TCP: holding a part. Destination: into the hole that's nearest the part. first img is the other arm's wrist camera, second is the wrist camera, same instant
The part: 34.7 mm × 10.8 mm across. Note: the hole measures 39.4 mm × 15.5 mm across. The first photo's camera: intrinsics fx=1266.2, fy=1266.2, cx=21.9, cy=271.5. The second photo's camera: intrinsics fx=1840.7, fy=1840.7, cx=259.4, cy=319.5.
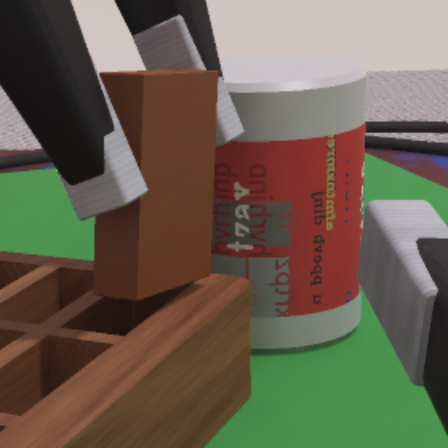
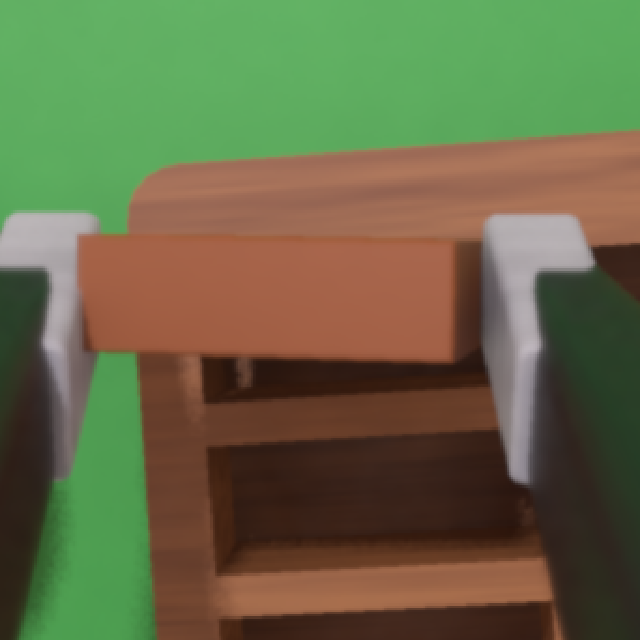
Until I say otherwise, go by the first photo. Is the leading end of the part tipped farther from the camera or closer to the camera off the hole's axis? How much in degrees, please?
closer, 7°

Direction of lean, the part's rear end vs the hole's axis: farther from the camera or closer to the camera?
farther

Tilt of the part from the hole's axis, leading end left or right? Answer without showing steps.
left

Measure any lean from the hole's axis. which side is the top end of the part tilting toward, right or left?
right

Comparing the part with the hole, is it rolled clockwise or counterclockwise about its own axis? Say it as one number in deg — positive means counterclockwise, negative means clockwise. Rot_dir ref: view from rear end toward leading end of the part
-5
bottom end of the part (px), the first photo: [153, 285]
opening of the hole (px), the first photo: [129, 303]
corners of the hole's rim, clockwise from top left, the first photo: [59, 327], [134, 275], [194, 281], [124, 336]
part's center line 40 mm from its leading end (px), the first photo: [159, 105]
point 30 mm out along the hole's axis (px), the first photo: [125, 174]
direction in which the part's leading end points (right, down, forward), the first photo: [-0.01, 0.98, 0.19]
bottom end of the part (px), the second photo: [346, 284]
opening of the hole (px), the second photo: [365, 327]
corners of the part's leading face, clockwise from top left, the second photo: [201, 235], [499, 239], [497, 335], [199, 327]
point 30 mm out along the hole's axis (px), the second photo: [357, 340]
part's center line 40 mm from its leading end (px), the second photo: [277, 295]
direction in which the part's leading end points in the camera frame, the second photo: [0.21, -0.04, 0.98]
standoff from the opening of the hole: 4.4 mm
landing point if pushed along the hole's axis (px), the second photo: [348, 283]
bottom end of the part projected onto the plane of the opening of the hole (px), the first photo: [154, 304]

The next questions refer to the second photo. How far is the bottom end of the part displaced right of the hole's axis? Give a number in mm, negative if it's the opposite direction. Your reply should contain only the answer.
-2.0

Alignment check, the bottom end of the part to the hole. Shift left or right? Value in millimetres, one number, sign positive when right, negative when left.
2.0
